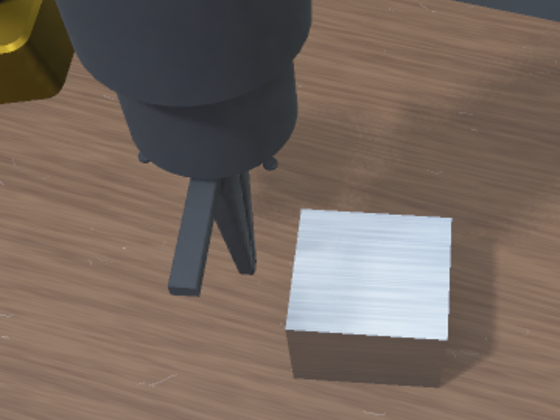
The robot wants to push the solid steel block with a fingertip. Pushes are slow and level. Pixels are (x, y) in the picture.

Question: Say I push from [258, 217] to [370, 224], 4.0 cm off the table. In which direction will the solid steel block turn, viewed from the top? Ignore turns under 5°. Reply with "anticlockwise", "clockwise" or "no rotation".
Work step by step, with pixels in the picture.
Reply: In the picture, it goes mostly right.
The center of mass is at [371, 299]. Projected to the push's height, it's at [371, 281].
The push's line passes above the center of mass.
Pushing right, above the center of mass, turns it clockwise.
Answer: clockwise
